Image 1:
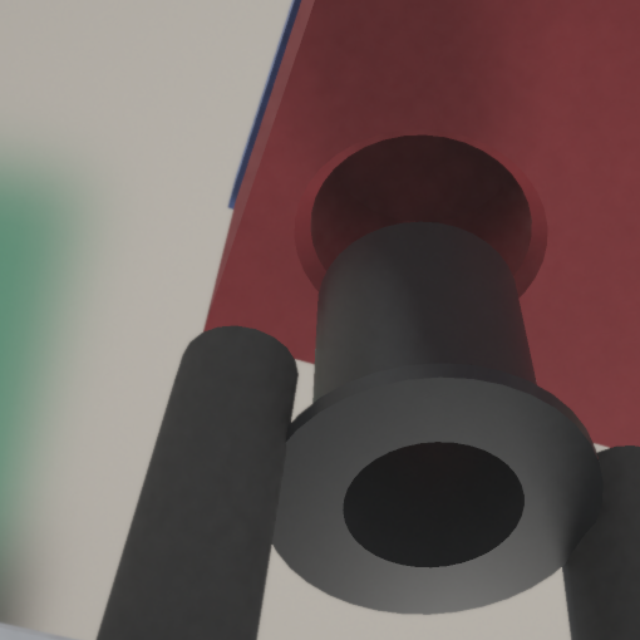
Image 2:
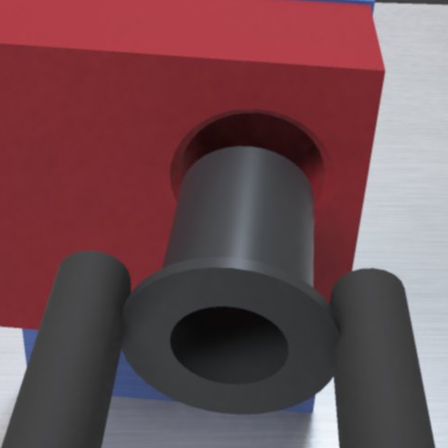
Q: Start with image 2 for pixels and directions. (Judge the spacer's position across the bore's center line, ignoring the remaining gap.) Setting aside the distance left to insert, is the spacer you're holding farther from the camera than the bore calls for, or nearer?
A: Nearer
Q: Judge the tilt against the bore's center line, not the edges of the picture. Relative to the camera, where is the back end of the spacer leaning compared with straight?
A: Away from the camera
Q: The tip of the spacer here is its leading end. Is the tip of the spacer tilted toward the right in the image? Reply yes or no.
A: yes
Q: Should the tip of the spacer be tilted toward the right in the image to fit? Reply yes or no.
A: no
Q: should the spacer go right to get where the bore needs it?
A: yes
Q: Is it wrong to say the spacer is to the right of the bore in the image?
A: Yes
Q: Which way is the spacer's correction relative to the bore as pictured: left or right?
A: Right
